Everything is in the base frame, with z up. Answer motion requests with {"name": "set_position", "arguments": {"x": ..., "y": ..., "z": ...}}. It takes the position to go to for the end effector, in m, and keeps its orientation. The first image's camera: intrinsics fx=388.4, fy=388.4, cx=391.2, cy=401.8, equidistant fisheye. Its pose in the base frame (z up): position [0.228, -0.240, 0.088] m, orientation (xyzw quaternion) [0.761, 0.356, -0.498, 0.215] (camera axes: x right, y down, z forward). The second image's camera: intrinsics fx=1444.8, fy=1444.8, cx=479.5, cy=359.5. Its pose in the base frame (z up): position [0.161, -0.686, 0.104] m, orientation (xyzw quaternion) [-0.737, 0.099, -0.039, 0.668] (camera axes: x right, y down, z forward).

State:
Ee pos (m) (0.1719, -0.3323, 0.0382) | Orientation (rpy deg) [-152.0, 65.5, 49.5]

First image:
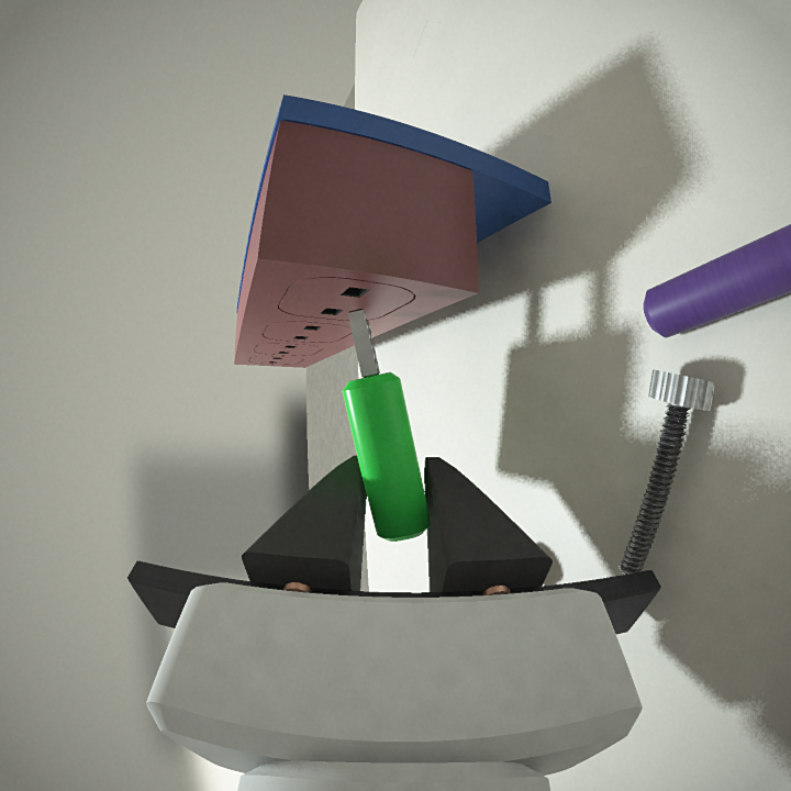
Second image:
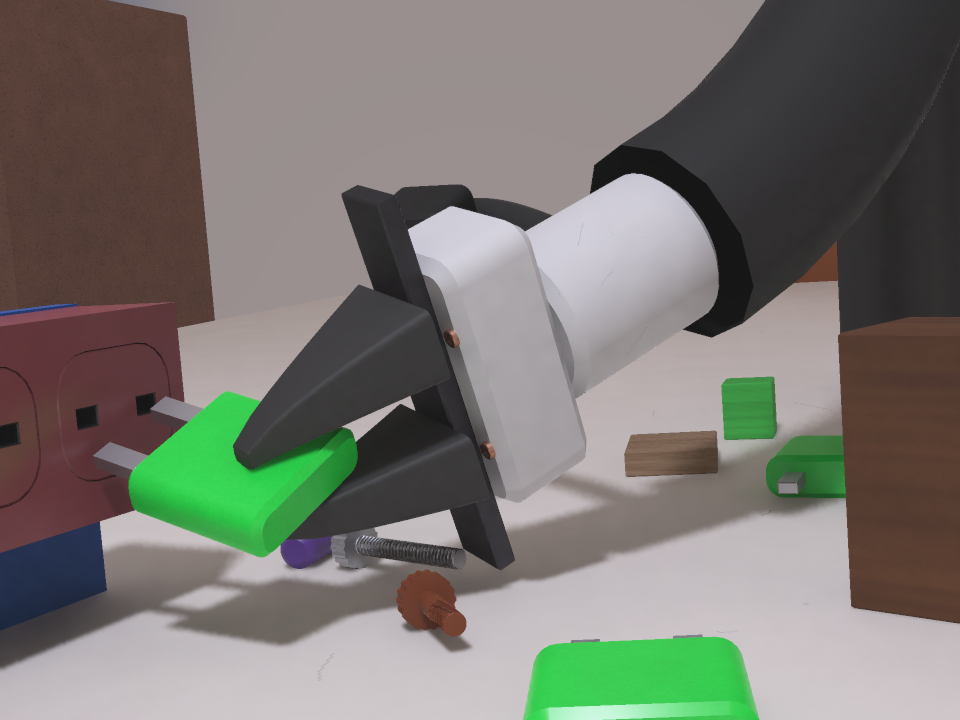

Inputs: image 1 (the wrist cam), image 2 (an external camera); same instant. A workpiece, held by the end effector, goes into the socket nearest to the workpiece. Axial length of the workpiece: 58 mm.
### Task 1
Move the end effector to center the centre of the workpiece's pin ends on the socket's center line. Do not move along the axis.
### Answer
{"name": "set_position", "arguments": {"x": 0.1718, "y": -0.3324, "z": 0.0435}}
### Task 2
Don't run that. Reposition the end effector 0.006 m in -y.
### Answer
{"name": "set_position", "arguments": {"x": 0.1719, "y": -0.3383, "z": 0.0382}}
